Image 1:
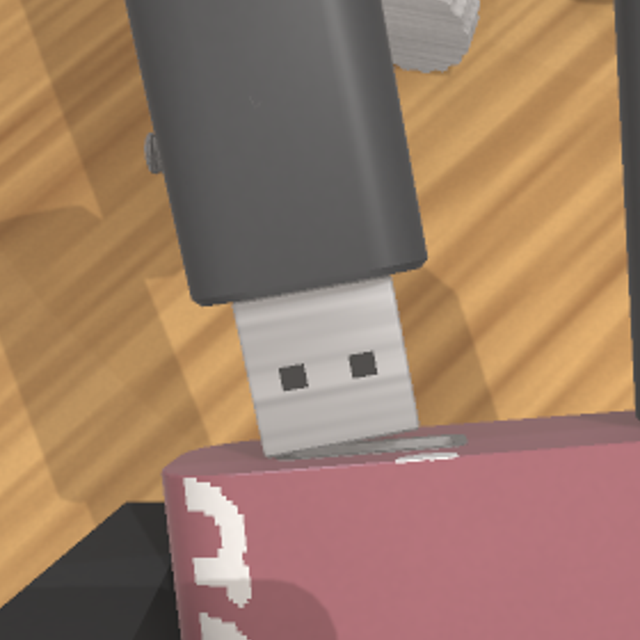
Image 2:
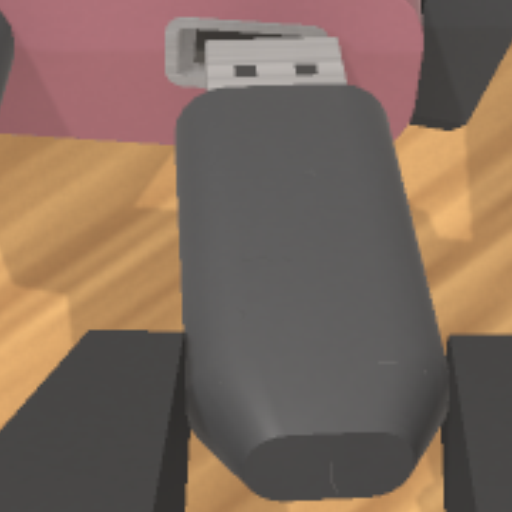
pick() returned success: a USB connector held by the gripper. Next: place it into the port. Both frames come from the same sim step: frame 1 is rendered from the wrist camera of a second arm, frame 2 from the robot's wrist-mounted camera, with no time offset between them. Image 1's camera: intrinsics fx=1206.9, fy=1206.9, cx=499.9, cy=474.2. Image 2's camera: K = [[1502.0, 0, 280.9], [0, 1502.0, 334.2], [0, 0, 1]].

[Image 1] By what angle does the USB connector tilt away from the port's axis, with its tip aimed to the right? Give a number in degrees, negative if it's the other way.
6
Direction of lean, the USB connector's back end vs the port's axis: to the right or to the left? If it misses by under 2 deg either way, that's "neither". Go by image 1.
Left
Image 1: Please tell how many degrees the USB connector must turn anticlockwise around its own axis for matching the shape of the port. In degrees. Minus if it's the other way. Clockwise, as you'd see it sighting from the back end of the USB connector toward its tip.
-3
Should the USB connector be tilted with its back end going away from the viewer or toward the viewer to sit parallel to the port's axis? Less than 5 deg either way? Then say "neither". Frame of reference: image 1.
neither
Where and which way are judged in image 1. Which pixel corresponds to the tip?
(343, 440)
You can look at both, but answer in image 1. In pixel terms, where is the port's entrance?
(372, 447)
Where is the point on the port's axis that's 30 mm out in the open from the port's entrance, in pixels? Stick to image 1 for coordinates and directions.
(337, 48)
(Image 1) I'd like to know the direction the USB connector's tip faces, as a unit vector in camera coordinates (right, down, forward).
[0.17, 0.96, 0.21]
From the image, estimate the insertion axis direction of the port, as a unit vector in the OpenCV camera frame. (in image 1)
[0.07, 0.98, 0.17]
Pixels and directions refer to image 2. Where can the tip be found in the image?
(270, 59)
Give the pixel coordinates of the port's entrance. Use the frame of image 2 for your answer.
(246, 56)
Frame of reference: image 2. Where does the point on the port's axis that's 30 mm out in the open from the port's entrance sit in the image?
(230, 267)
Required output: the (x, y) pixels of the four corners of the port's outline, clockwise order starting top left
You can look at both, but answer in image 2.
(178, 27), (317, 37), (313, 84), (177, 75)
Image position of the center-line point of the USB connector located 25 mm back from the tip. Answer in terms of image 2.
(294, 224)
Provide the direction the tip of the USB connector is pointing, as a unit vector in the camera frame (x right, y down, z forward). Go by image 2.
[-0.08, -0.65, 0.75]
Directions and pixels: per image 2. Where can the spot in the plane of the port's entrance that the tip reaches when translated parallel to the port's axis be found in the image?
(271, 54)
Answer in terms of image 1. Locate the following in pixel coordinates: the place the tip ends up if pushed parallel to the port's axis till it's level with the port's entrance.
(344, 450)
